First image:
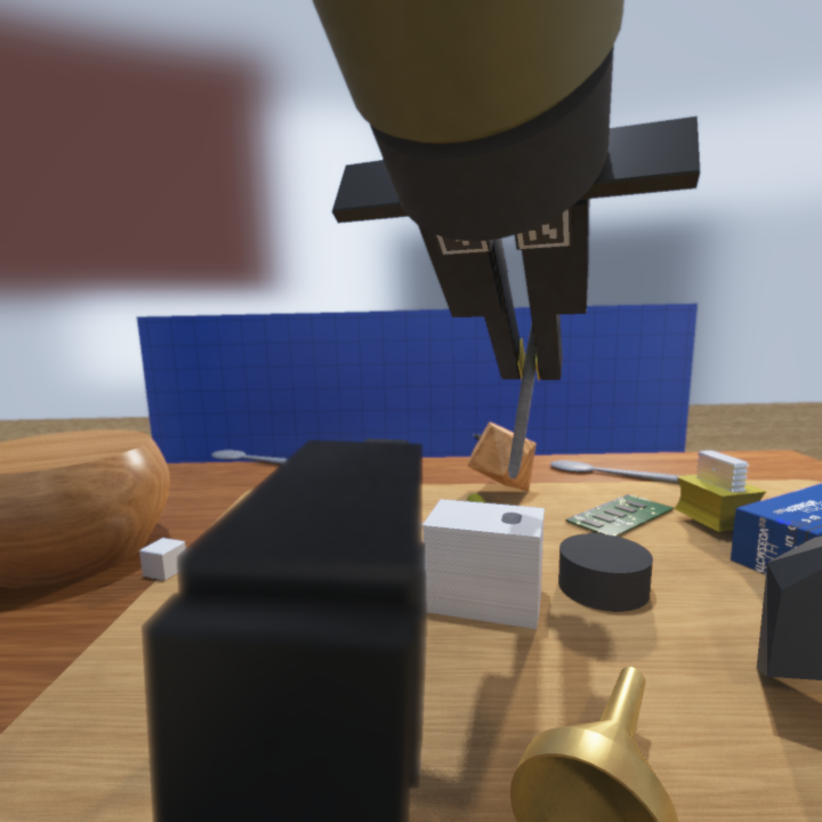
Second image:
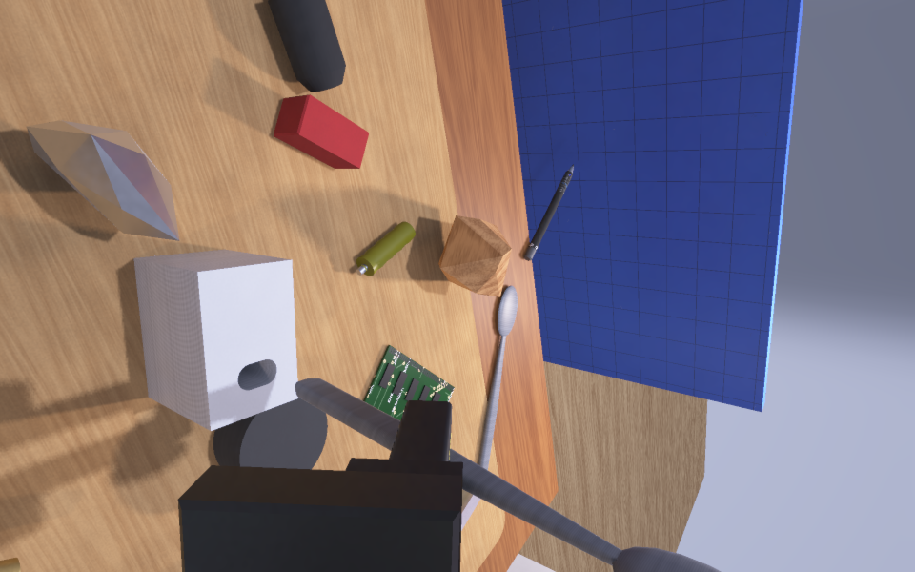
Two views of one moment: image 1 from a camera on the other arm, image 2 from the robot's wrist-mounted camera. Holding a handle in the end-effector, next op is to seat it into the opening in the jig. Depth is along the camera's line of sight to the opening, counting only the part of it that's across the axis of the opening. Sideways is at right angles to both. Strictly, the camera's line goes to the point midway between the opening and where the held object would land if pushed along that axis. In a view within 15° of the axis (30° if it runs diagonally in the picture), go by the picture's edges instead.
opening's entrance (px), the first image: (511, 518)
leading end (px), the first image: (513, 476)
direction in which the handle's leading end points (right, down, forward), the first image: [-0.10, 0.97, 0.23]
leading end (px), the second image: (302, 383)
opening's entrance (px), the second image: (258, 374)
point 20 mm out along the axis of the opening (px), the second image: (291, 387)
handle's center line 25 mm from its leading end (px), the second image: (350, 410)
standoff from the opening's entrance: 21 mm
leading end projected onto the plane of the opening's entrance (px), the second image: (268, 371)
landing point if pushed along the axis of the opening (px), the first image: (512, 514)
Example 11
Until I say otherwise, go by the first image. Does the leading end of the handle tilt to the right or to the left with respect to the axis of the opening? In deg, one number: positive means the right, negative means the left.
-7
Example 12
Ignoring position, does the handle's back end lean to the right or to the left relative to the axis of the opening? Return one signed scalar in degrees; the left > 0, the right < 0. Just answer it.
-7
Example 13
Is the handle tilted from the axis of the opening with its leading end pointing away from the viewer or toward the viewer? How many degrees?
1° away
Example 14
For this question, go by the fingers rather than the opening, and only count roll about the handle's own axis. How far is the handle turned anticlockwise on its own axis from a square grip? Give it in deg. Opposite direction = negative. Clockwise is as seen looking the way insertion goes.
0
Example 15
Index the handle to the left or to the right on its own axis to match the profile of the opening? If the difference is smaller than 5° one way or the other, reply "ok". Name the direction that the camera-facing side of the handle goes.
ok
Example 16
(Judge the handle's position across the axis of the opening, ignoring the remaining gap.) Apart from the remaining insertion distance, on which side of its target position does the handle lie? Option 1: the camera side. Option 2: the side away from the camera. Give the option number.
2
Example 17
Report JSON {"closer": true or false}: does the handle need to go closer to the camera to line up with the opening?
{"closer": true}
